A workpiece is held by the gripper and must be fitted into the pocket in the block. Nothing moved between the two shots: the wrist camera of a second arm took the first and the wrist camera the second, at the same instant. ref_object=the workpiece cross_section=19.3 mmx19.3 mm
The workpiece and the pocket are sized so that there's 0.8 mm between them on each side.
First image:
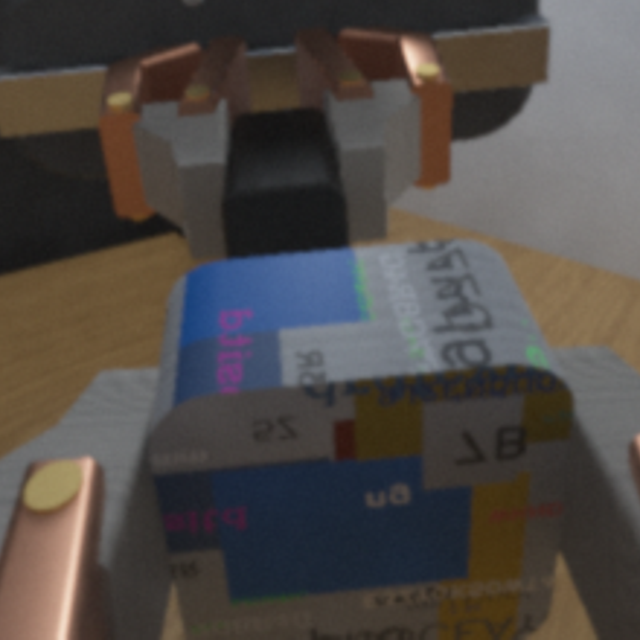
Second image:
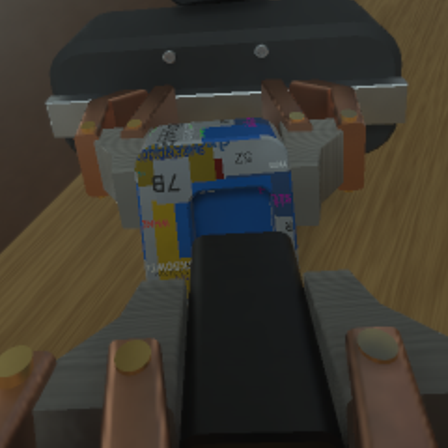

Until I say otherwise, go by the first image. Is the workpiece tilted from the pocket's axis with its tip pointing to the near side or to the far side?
Near side

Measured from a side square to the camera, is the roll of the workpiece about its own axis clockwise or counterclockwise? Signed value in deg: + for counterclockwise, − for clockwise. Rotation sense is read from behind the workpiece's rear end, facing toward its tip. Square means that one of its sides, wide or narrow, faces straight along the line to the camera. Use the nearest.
-1

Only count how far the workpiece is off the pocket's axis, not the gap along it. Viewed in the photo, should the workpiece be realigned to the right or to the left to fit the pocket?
Right

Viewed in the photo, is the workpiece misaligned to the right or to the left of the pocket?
Left

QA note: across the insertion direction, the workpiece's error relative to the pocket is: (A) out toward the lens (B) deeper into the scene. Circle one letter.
A

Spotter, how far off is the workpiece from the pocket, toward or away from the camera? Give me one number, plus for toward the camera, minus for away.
+4.2 mm

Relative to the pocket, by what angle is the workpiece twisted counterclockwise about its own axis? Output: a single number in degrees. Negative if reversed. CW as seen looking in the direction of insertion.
-1
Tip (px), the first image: [287, 246]
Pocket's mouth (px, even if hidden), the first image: [310, 401]
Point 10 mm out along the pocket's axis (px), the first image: [303, 332]
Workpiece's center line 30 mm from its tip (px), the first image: [281, 159]
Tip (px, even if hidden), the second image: [243, 272]
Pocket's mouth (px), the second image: [234, 231]
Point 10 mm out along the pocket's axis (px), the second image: [236, 256]
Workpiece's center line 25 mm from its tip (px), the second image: [257, 423]
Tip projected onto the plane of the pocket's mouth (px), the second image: [237, 214]
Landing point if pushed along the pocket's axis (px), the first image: [299, 378]
